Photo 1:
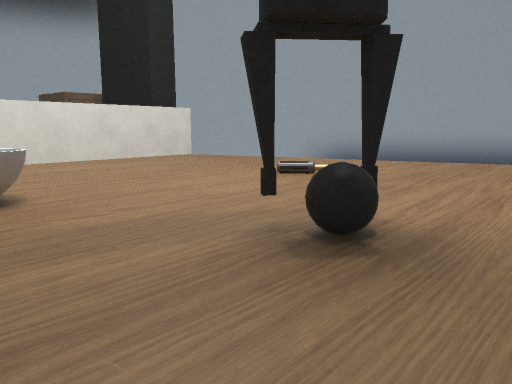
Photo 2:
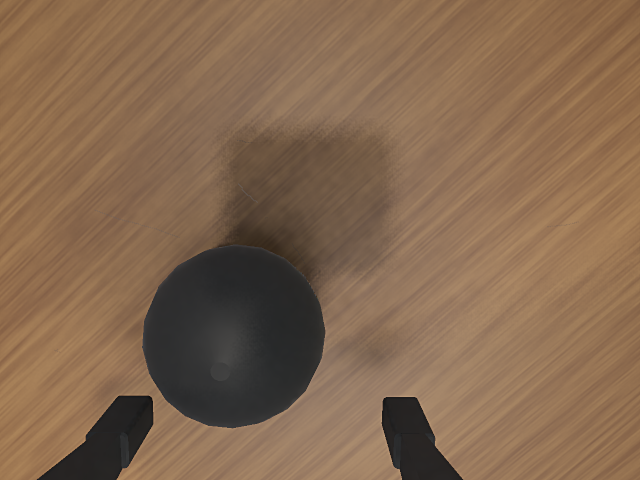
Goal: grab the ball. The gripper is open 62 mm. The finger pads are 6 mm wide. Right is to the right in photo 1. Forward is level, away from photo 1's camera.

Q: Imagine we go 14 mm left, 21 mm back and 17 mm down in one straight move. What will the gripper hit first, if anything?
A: The ball
